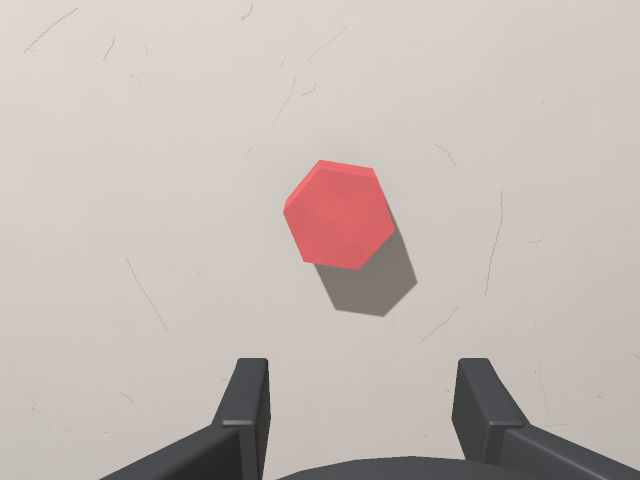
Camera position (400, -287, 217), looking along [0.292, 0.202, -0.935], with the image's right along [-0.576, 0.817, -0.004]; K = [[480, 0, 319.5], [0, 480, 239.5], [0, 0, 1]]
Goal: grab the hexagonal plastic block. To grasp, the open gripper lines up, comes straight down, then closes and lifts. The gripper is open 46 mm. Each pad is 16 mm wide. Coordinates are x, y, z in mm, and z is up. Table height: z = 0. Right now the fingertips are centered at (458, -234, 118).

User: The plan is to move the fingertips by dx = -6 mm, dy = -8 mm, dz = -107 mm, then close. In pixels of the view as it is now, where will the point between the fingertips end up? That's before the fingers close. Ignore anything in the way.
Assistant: (337, 217)

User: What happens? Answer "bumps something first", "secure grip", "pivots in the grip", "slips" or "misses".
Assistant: bumps something first
